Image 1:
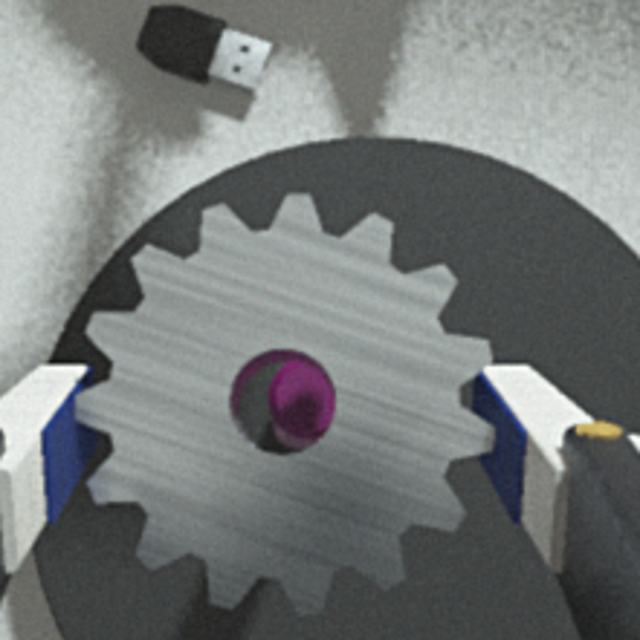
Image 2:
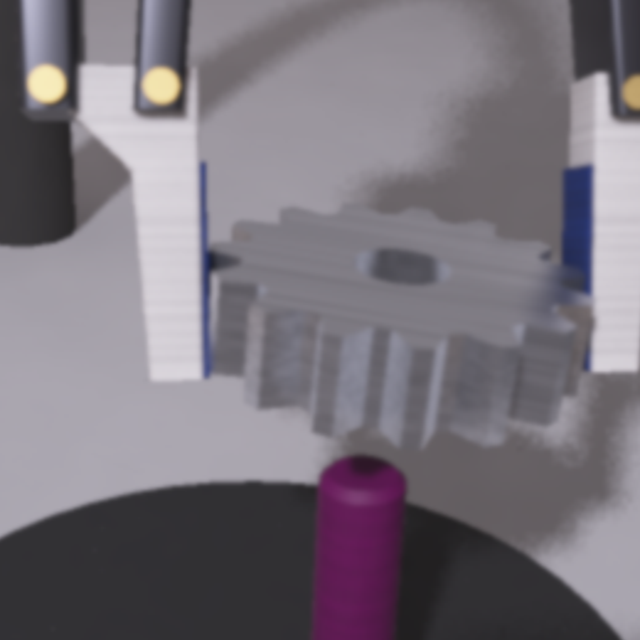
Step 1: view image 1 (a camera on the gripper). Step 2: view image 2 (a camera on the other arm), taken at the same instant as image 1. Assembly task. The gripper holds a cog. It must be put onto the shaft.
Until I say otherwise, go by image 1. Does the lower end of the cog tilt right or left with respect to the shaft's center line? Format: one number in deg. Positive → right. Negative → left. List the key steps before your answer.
Lower end at [287, 409]
10 mm back along its center line: [284, 404]
If it were straight, that would be at [288, 404]
The difference has a component of 3.8 px left
At about 7.4 px/mm, that's 3.8 / 7.4 = 0.5 mm
Its top leans asin(0.5 / 10) = 3° that way, so its lower end points right
Final answer: +3
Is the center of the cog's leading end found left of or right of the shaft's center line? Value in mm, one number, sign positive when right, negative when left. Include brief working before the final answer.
Lower end at [287, 409], shaft at [309, 397]
Gap along the axis ≈ 18.3 mm
Pushed straight on, it lands at [287, 417]
Its miss has a component of 22.6 px left
Scale that way ≈ 6.13 px/mm
Offset = 22.6 / 6.13 = 3.7 mm
Final answer: -3.7
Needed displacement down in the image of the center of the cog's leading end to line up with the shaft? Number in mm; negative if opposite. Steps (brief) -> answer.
Lower end at [287, 409], shaft at [309, 397]
Gap along the axis ≈ 18.3 mm
Pushed straight on, it lands at [287, 417]
Its miss has a component of 19.8 px down in the image
Scale that way ≈ 6.09 px/mm
Offset = 19.8 / 6.09 = 3.3 mm
Final answer: -3.3
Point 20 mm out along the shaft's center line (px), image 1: [313, 386]
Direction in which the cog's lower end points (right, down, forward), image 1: [0.05, 0.08, 1.00]
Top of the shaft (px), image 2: [363, 472]
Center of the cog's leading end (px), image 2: [391, 355]
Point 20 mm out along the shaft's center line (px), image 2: [370, 355]
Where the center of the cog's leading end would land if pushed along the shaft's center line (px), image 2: [383, 460]
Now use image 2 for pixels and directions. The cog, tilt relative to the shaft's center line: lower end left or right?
Left
